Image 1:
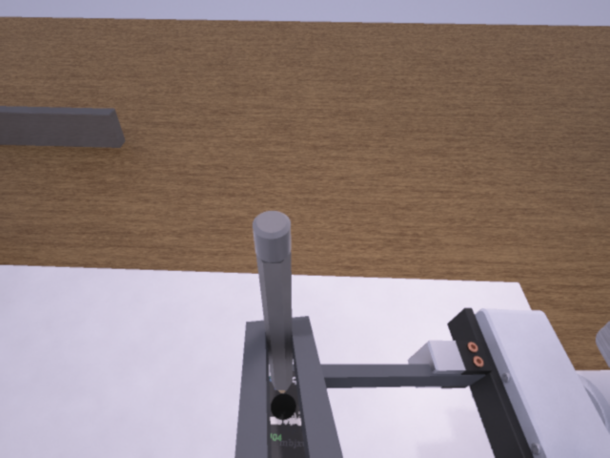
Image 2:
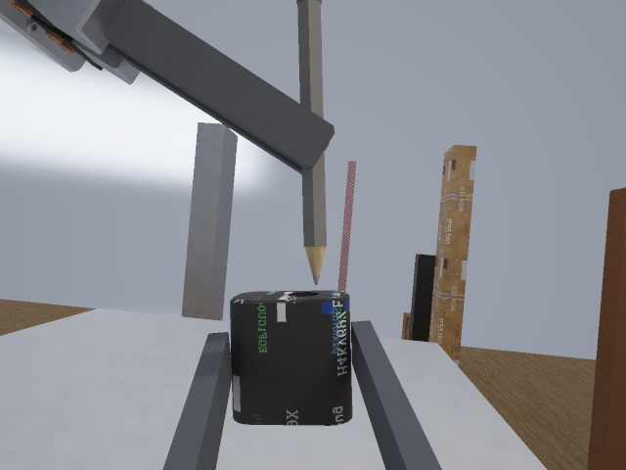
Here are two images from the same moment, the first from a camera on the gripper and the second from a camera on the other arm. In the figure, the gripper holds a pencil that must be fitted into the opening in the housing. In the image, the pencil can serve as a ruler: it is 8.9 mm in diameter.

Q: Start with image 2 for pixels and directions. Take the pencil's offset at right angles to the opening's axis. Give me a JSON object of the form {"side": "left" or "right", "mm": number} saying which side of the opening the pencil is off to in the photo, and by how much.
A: {"side": "right", "mm": 4.6}
